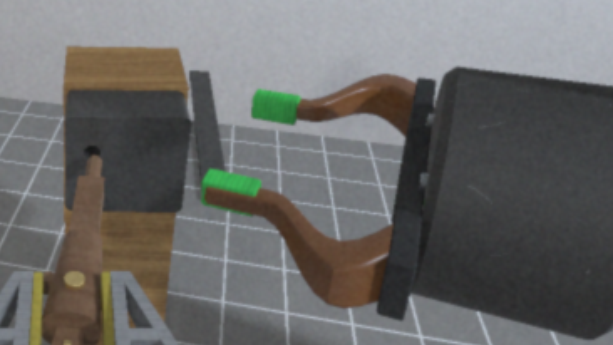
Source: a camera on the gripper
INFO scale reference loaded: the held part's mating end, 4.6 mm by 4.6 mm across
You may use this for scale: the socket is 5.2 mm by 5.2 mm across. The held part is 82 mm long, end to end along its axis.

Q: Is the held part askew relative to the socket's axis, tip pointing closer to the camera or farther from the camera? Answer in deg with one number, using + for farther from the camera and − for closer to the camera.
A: 0
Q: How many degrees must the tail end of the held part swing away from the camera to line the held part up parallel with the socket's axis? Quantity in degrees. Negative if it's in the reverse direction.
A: 0
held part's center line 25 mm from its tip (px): (88, 207)
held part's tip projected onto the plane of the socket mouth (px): (95, 155)
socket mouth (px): (92, 152)
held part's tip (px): (95, 159)
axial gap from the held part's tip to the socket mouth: 2 mm
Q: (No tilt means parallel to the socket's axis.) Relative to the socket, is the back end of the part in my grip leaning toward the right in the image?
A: No
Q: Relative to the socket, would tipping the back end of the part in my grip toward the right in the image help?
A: Yes
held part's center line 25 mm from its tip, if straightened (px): (95, 208)
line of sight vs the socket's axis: 34°
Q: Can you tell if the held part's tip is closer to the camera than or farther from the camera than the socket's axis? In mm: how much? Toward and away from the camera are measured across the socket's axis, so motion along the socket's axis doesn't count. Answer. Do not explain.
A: 1 mm farther
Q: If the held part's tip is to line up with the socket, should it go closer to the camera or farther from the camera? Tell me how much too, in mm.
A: 1 mm closer
